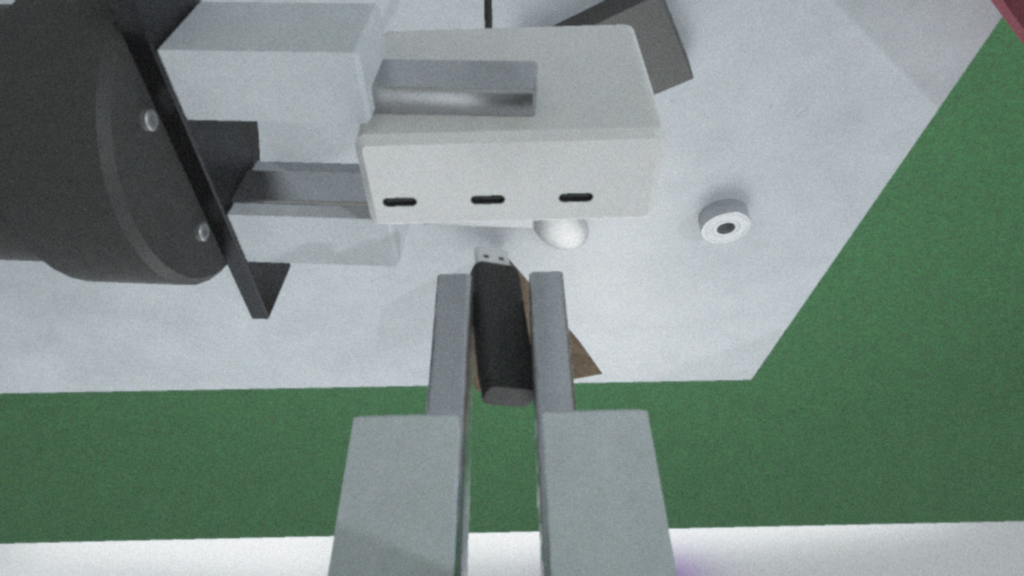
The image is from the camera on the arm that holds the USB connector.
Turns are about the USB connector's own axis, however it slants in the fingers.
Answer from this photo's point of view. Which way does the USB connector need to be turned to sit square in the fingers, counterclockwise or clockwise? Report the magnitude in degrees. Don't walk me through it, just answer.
20° counterclockwise

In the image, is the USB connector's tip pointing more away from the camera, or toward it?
Away
